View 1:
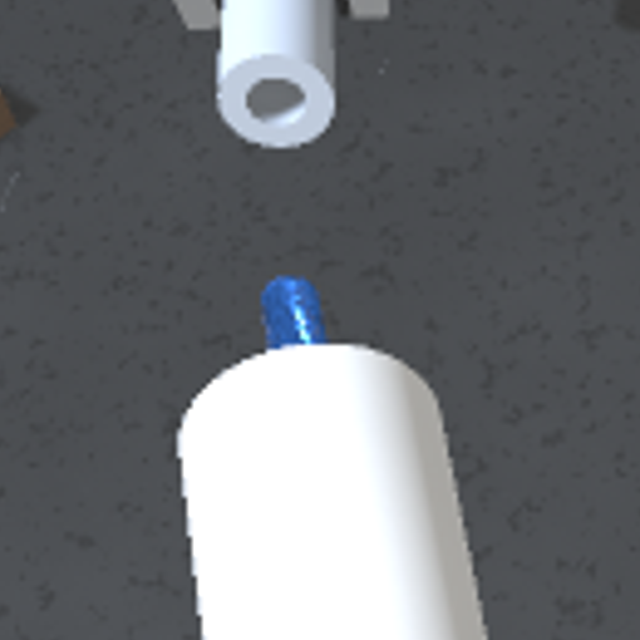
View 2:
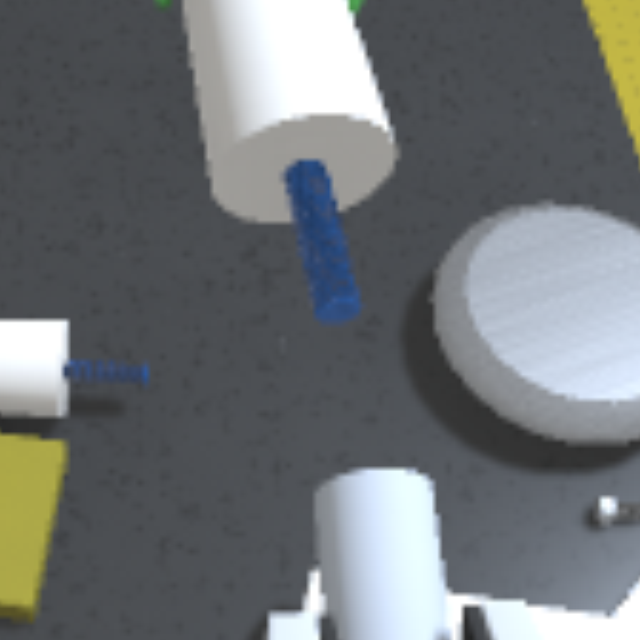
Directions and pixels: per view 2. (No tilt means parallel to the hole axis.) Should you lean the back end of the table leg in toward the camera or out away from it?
away
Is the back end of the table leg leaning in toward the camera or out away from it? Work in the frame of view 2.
toward
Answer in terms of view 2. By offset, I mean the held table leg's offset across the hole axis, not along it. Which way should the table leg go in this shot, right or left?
It should go right.
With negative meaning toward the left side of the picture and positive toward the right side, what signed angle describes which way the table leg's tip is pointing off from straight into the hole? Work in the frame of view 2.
+6°
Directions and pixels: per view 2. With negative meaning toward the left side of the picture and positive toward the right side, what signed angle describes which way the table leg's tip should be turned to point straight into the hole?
-6°
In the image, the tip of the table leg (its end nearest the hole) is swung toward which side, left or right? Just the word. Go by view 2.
right
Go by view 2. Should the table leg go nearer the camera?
Yes
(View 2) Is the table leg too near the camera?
No
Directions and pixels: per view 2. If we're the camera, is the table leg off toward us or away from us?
away from us
